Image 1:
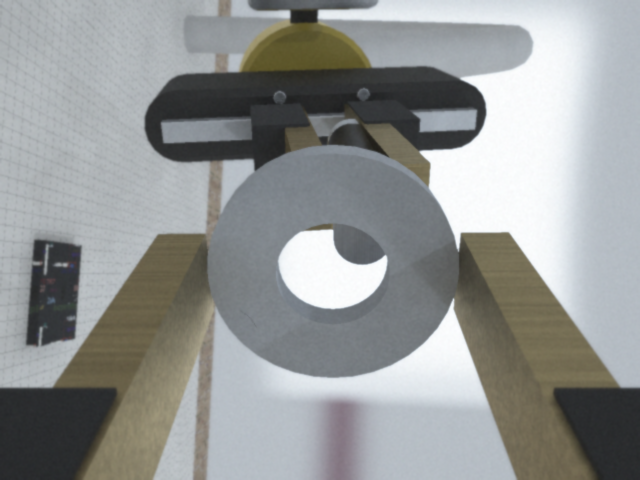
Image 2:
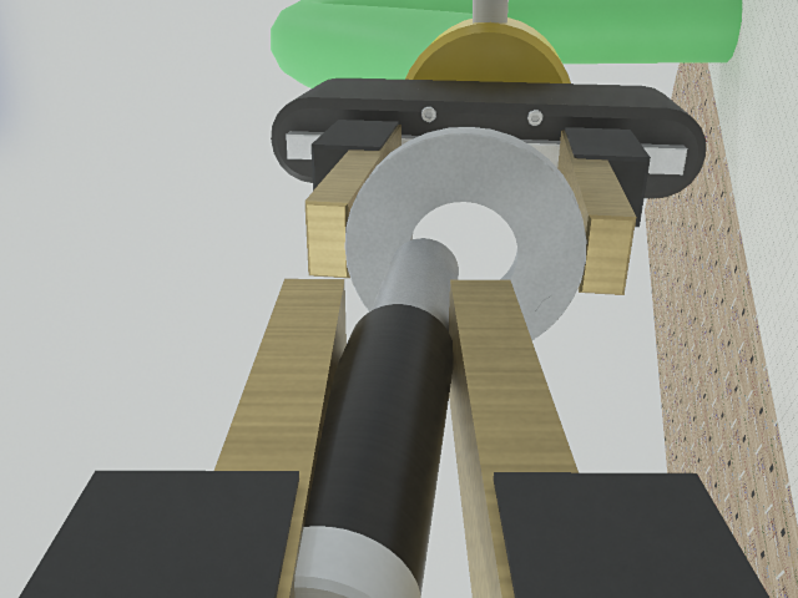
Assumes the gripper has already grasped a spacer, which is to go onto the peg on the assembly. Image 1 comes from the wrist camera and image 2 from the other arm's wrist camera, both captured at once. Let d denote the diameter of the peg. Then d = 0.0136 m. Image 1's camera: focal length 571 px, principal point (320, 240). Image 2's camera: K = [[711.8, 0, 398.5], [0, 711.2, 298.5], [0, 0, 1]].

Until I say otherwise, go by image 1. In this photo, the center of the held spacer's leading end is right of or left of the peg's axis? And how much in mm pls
left, 7 mm
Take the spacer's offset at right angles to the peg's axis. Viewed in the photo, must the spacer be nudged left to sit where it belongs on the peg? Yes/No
No
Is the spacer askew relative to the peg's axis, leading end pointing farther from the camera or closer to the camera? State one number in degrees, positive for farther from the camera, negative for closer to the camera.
0.1
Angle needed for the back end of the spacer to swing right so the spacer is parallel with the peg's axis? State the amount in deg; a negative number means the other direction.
-0.1
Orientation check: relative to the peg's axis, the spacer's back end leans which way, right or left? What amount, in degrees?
right, 0.1°
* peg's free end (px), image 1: (362, 238)
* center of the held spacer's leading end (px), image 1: (332, 261)
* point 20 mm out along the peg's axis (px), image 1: (368, 280)
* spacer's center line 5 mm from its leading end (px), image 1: (332, 272)
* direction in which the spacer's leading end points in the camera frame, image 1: [0.02, -0.41, 0.91]
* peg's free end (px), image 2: (424, 270)
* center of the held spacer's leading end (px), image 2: (462, 254)
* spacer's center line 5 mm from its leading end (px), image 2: (464, 245)
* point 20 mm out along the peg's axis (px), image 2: (433, 236)
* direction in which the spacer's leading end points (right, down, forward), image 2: [-0.14, 0.42, -0.90]
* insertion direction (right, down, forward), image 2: [-0.14, 0.42, -0.90]
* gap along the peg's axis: 11 mm
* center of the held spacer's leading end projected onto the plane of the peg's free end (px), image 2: (459, 274)
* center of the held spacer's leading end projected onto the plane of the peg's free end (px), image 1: (332, 240)
